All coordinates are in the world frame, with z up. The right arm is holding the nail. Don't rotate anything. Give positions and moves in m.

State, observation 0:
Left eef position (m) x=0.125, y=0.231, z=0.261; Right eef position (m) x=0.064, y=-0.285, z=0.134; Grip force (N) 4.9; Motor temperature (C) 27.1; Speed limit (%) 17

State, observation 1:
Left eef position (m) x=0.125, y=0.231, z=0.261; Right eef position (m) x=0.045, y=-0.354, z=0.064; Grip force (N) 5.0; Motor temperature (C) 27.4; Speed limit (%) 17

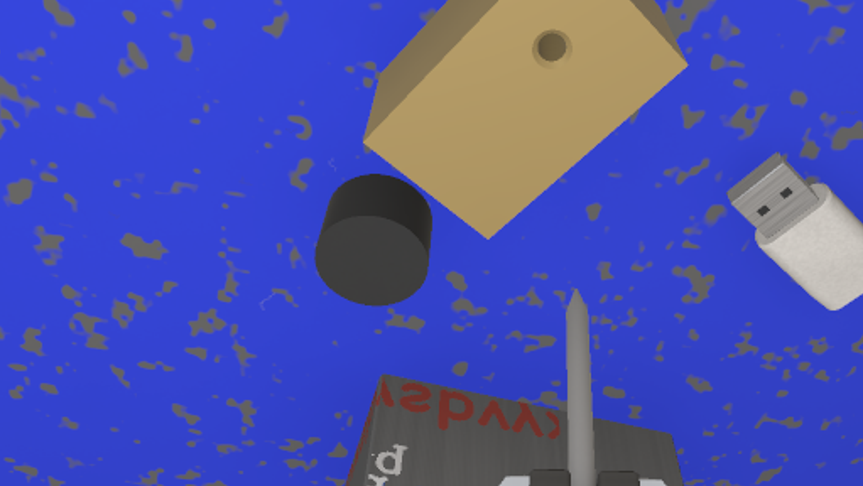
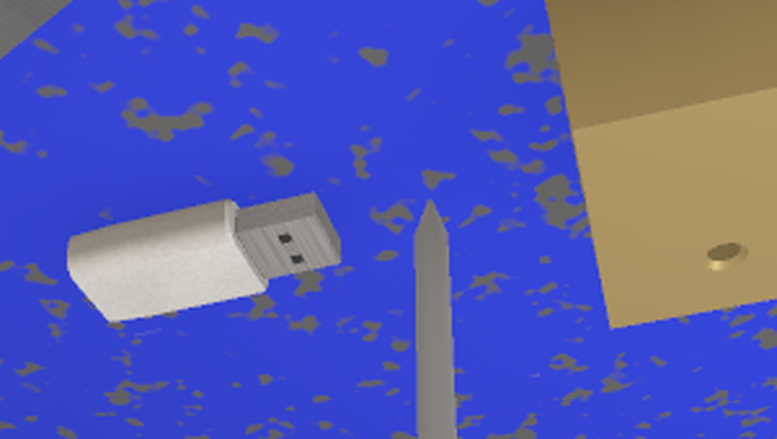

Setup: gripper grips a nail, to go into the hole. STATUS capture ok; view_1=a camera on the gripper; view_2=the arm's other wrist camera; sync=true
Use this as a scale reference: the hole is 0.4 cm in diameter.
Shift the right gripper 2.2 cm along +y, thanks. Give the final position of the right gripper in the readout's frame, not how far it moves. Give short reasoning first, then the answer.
Now at x=0.045, y=-0.354, z=0.064
Move by x=0.000, y=0.022, z=0.000
x: 0.045 + 0.000 = 0.045
y: -0.354 + 0.022 = -0.332
z: 0.064 + 0.000 = 0.064
So: x=0.045, y=-0.332, z=0.064
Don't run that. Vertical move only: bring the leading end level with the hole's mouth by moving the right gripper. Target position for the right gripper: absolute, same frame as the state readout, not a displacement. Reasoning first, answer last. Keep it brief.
Now at x=0.045, y=-0.354, z=0.064
Move by x=0.000, y=0.000, z=-0.002
x: 0.045 + 0.000 = 0.045
y: -0.354 + 0.000 = -0.354
z: 0.064 - 0.002 = 0.062
So: x=0.045, y=-0.354, z=0.062
